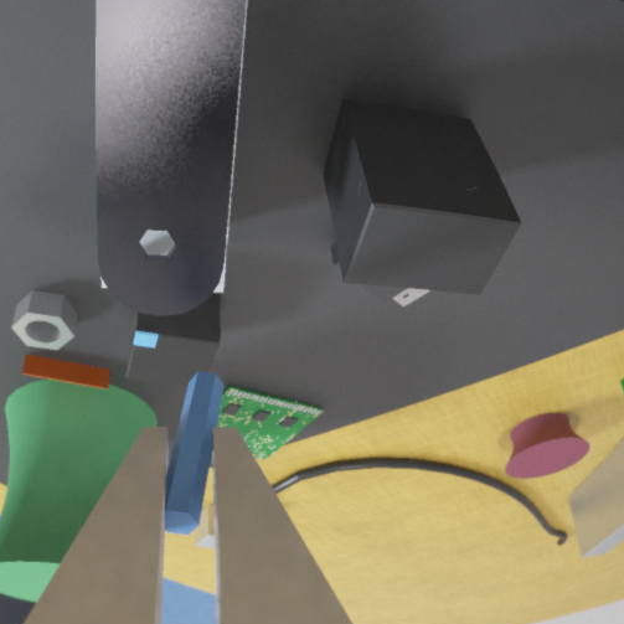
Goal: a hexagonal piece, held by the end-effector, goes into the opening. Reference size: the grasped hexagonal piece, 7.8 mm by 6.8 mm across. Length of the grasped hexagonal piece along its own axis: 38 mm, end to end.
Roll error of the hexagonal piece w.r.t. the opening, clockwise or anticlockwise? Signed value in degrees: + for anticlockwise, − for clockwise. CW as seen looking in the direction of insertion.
2
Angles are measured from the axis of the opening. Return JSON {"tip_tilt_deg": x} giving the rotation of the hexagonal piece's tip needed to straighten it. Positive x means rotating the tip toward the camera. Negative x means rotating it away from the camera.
{"tip_tilt_deg": -2}
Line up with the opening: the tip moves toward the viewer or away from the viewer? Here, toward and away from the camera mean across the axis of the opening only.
toward
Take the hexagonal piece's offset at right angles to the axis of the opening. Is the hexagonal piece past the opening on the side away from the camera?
Yes
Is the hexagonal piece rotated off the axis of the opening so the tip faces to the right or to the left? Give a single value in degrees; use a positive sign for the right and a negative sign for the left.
9
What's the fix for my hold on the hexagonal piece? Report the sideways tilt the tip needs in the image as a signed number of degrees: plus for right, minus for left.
-9°
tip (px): (206, 384)
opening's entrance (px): (156, 246)
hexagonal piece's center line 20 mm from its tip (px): (192, 449)
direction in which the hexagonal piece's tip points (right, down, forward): [0.13, -0.62, 0.77]
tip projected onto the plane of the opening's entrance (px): (205, 338)
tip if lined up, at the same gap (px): (152, 285)
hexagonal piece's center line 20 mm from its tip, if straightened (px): (208, 447)
